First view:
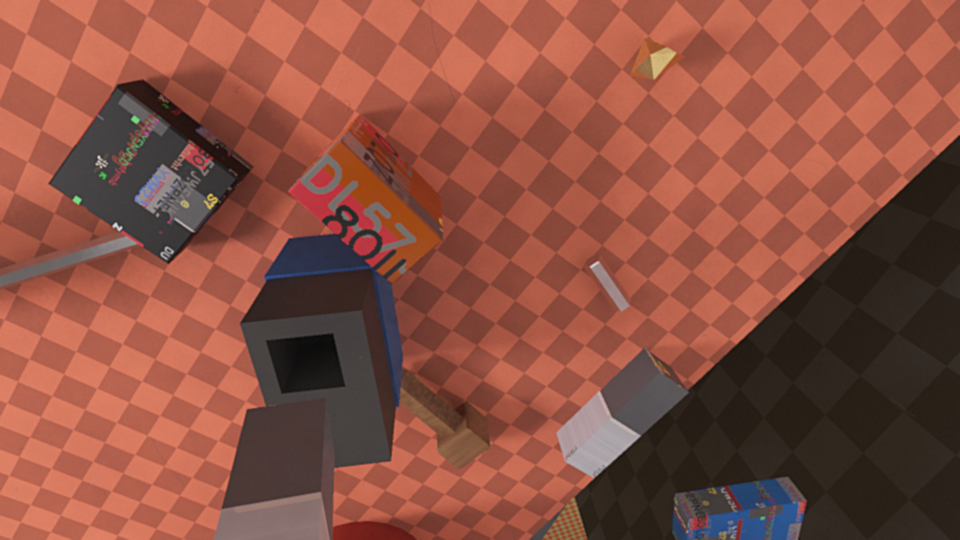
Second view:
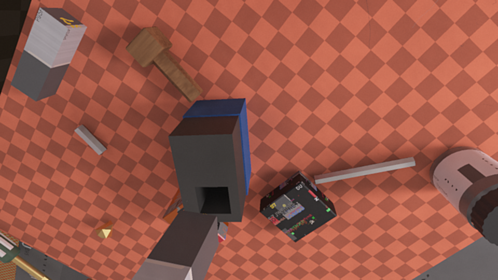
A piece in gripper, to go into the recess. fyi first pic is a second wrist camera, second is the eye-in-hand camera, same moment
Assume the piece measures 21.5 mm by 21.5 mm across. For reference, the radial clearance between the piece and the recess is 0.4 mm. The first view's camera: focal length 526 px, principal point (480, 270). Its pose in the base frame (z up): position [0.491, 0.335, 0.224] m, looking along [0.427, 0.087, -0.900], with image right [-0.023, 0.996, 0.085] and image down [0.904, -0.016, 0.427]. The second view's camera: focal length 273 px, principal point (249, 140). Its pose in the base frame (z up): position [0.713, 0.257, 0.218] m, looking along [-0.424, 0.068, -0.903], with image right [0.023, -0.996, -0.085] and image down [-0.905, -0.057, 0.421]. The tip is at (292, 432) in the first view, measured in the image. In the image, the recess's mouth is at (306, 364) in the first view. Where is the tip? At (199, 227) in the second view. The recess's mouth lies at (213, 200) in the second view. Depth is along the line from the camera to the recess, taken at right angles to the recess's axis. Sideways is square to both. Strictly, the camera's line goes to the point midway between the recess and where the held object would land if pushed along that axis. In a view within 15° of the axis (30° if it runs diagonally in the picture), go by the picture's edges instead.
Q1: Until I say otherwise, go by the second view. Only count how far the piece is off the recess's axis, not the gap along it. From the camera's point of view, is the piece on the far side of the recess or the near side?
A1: The near side

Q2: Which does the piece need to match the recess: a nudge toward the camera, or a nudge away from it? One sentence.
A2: It needs a nudge away from the camera.

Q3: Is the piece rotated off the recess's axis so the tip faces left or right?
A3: Right

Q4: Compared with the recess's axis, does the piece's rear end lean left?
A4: Yes

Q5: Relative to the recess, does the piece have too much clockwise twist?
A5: Yes.

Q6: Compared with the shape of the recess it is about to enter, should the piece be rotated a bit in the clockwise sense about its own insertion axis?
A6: No

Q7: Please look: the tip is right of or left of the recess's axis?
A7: Left
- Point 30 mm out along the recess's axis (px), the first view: (284, 425)
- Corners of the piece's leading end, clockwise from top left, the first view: (246, 408), (325, 397), (334, 453), (260, 465)
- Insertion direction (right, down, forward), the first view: [-0.09, -0.43, 0.90]
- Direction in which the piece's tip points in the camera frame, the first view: [-0.22, -0.42, 0.88]
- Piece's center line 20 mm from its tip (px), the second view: (184, 255)
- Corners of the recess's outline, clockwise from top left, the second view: (194, 187), (227, 186), (231, 213), (199, 213)
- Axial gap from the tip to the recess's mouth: 29.3 mm
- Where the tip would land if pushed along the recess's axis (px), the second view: (210, 196)
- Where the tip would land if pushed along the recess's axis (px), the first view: (312, 371)

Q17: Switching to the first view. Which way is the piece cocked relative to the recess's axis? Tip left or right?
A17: Left

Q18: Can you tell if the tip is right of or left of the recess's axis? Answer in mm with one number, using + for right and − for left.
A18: +2.7

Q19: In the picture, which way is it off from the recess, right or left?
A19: right
